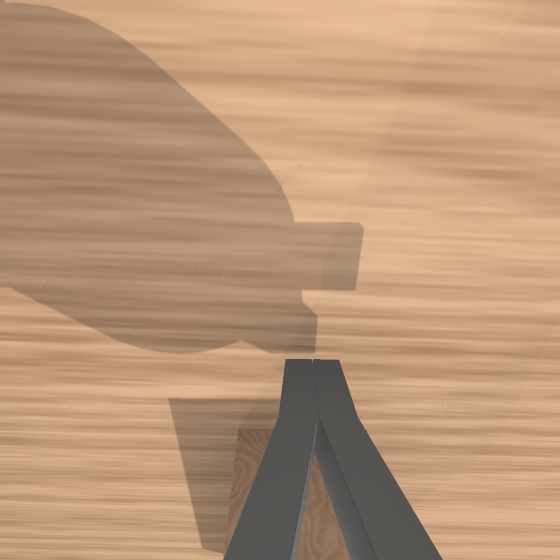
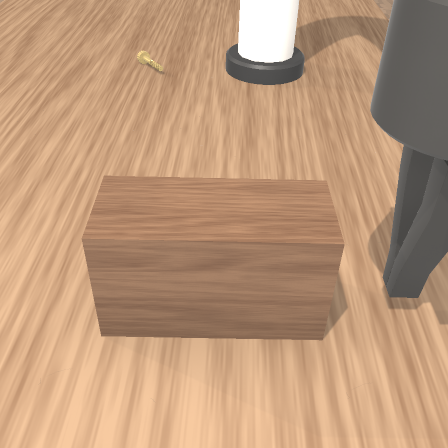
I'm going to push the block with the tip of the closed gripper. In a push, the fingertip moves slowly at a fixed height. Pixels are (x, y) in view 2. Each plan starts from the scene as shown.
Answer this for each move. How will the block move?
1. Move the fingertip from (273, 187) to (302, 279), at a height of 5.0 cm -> It slides, and turns clockwise by about 50° (seen from above).
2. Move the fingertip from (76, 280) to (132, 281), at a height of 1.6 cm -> It slides along with almost no turn.
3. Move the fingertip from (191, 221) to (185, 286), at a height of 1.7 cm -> It slides, and turns counterclockwise by about 30° (seen from above).
